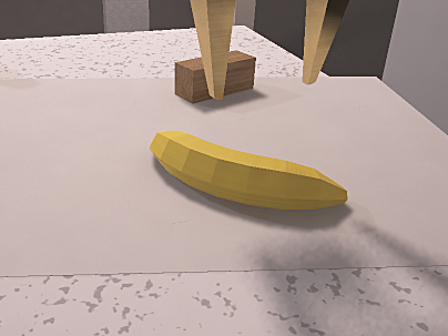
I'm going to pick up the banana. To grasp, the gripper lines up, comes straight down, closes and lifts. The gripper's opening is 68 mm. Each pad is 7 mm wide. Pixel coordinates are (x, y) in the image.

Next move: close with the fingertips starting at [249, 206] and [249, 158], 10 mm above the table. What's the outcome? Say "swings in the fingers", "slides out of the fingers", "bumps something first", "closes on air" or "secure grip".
secure grip
